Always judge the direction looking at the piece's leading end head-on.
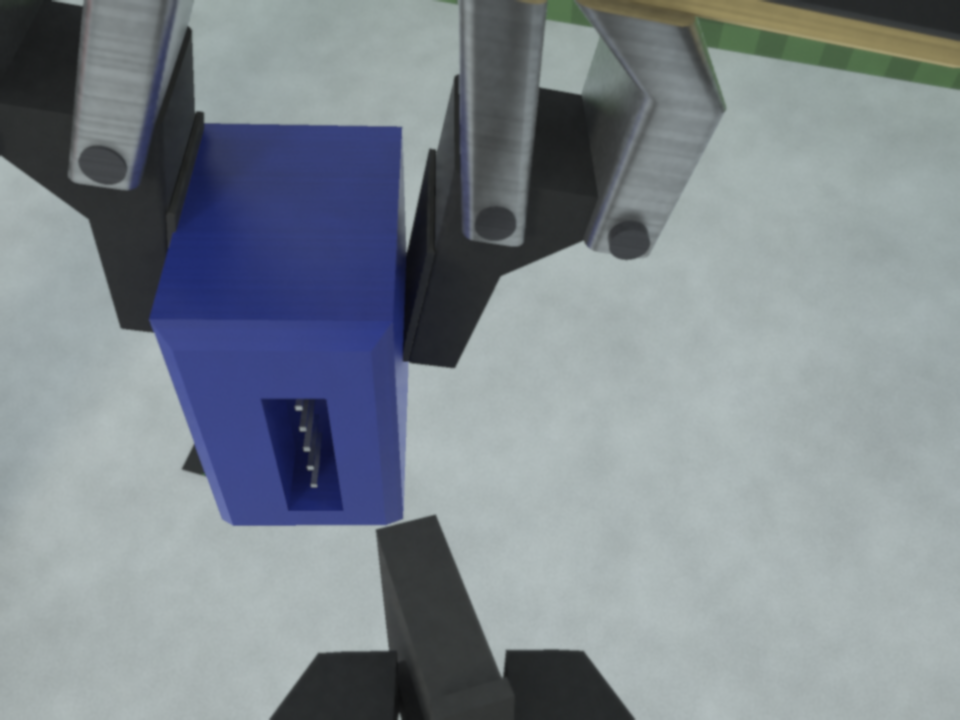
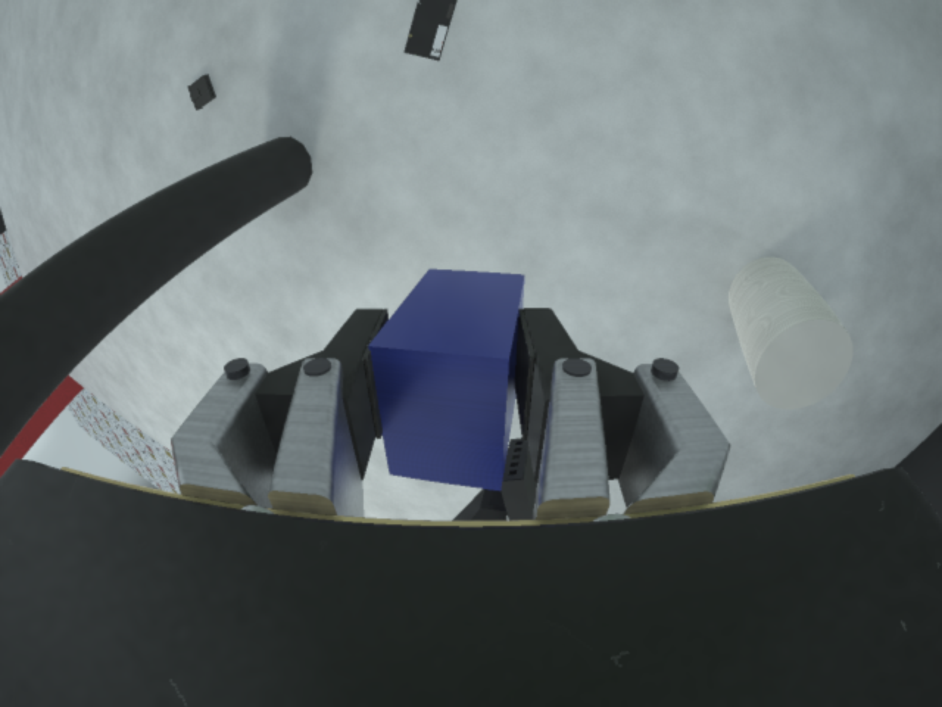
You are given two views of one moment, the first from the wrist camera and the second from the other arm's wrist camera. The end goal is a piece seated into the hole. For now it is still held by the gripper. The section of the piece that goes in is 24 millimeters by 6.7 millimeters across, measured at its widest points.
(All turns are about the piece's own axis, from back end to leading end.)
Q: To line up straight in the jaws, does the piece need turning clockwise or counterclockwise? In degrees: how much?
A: Counterclockwise, 2°
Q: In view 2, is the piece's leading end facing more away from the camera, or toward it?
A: Toward
